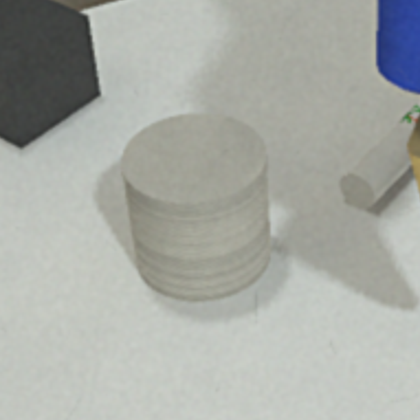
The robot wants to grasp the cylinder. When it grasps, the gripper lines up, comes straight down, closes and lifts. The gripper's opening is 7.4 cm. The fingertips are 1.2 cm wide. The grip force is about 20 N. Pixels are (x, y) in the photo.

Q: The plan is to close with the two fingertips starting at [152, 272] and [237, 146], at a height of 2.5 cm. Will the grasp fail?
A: No.
